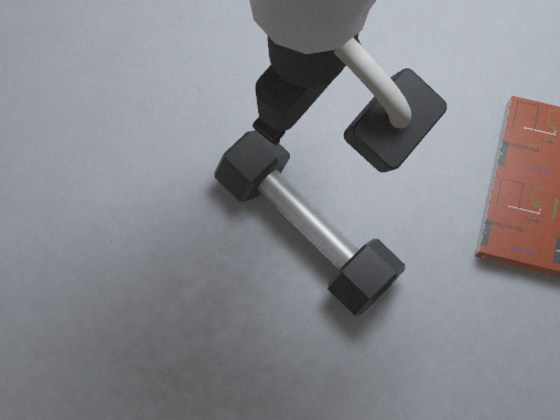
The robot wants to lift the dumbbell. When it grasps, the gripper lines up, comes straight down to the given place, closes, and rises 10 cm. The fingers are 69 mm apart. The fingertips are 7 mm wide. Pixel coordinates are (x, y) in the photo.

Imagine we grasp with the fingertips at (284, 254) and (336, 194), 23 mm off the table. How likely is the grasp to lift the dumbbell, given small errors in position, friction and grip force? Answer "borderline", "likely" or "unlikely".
likely
